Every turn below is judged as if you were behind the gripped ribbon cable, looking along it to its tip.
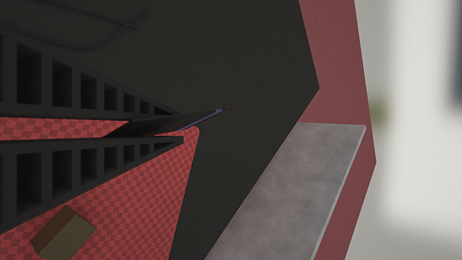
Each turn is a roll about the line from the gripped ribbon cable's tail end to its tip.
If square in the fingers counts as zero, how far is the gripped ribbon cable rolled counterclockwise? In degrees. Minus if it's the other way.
20
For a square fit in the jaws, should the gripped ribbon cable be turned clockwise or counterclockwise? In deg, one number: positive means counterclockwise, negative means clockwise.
-20
